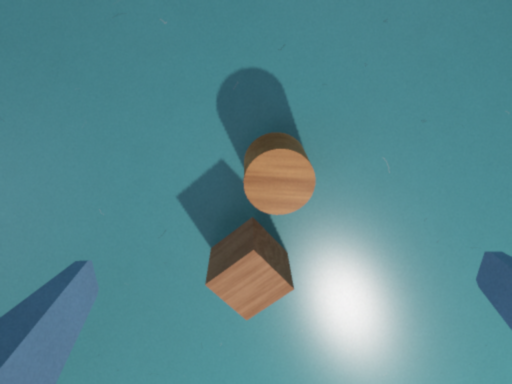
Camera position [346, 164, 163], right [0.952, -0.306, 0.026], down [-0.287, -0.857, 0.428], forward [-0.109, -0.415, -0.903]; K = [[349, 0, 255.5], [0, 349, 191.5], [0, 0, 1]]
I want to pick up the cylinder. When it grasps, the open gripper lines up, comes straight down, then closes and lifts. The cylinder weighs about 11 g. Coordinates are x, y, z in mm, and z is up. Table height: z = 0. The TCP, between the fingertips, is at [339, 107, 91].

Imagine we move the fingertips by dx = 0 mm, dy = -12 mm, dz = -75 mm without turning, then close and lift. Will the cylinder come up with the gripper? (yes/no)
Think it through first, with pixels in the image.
Open fingertips: [170, 189] and [382, 185]
Their height above the table: 16 mm
Way in: clear.
The fingers overlap it by 9 mm from their tips.
Width at the pads: 30 mm
Once gripped, the pads press on it head-on.
Weight: about 11 g
Center of mass: [277, 172], 6 mm horizontally from the middle of where it's gripped
The pads can hold that.
Answer: yes

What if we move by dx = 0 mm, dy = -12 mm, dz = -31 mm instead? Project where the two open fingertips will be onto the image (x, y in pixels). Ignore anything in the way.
[148, 244] and [428, 238]

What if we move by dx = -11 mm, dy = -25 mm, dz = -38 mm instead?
[140, 268] and [393, 262]

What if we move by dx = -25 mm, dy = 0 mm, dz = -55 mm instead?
[92, 203] and [335, 198]
